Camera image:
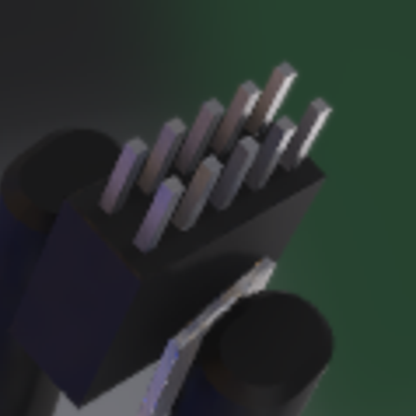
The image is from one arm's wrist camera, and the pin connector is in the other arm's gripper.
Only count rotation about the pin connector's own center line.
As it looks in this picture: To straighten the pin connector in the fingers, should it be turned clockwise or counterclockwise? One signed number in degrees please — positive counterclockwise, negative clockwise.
7
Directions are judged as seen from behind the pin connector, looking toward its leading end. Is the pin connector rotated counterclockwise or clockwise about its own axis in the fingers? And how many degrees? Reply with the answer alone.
counterclockwise, 7°
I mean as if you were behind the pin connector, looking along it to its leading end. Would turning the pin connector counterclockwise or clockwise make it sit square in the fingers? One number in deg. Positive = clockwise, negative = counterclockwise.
7
